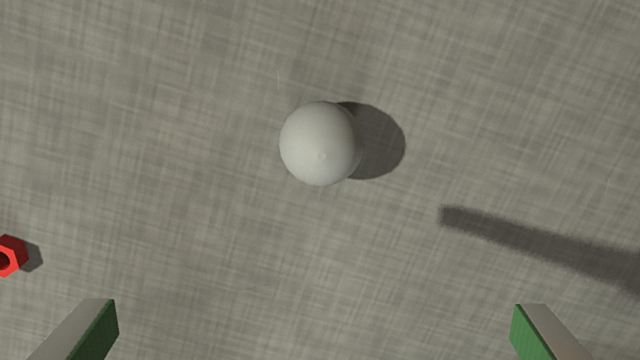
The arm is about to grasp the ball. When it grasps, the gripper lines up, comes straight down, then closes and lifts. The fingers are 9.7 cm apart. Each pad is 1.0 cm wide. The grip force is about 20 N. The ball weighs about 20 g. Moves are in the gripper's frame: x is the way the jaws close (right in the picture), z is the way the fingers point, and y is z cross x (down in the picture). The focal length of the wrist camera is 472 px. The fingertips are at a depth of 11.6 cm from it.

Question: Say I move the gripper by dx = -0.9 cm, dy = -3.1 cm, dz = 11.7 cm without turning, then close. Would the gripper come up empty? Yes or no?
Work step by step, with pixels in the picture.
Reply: Open fingertips: [191, 101] and [403, 104]
Their height above the table: 2.2 cm
Way in: clear.
The fingers overlap it by 1.2 cm from their tips.
They only catch its edge, so the first finger pushes it aside.
Answer: Yes

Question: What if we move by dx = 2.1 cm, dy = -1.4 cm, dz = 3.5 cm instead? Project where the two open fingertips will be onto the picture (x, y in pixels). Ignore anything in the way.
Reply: [227, 209] and [544, 213]
